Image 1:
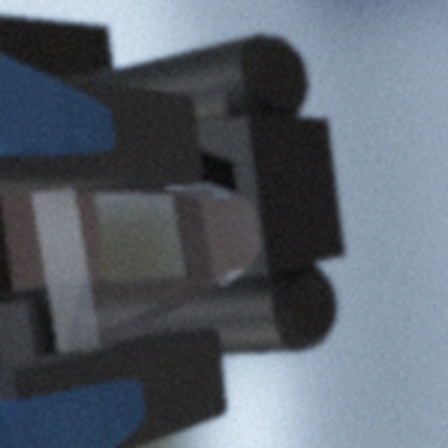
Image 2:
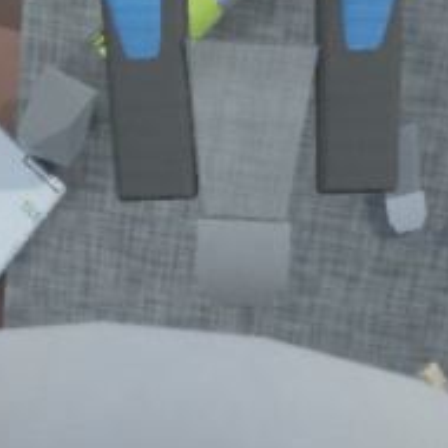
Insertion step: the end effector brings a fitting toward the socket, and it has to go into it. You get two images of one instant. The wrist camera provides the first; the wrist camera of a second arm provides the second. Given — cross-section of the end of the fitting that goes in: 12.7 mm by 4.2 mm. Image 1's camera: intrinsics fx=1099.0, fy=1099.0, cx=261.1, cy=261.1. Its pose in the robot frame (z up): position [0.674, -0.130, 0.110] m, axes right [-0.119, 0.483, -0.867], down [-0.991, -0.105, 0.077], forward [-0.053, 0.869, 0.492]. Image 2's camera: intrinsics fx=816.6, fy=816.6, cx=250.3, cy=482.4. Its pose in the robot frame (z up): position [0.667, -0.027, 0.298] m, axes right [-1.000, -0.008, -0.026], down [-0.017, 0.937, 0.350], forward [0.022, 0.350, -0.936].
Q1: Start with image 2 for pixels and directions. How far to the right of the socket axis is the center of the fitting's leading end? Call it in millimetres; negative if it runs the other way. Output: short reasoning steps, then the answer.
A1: Leading end at (240, 302), socket at (209, 355)
Gap along the axis ≈ 6.0 mm
Pushed straight in, it lands at (240, 343)
Its miss has a component of 30.7 px to the right
Scale that way ≈ 7.05 px/mm
Offset = 30.7 / 7.05 = 4.4 mm
=> 4.4

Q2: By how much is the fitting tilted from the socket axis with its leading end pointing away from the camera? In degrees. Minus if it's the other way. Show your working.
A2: If it were straight, the fitting would be seen about 80° from end-on
It's seen about 77° from end-on
Its rear end leans 80 - 77 = 3° nearer to the camera, so its leading end points further from the camera
=> 3

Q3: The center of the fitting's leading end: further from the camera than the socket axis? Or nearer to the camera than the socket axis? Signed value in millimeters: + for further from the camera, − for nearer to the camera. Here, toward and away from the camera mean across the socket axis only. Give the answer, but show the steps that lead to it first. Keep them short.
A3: Image 2: leading end at (240, 302), socket at (209, 355)
Image 1: leading end at (249, 228), socket at (221, 200)
Let g be the gap along the axis, d the offset away from image 2's camera, and s the offset to the right in image 2
s ≈ 4.4 mm
In image 2 it looks 7.5 mm out along the axis: 0.97 g + 0.24 d = 7.5
In image 1 it looks -3.1 mm out along the axis: 0.55 g - 0.83 d - 0.06 s = -3.1
Solving: g = 5.9 mm, d = 7.3 mm
=> 7.3

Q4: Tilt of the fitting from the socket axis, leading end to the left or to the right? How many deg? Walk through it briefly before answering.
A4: Leading end at (240, 302)
30 mm back along its center line: (251, 68)
If it were straight, that would be at (241, 68)
The difference has a component of 10.0 px to the right
At about 7.79 px/mm, that's 10.0 / 7.79 = 1.3 mm
Its rear end leans asin(1.3 / 30) = 2° that way, so its leading end points to the left
=> Left, 2°
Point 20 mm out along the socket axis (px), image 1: (129, 210)
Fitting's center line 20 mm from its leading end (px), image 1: (147, 252)
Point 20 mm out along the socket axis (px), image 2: (207, 202)
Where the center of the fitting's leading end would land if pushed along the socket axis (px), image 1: (272, 224)
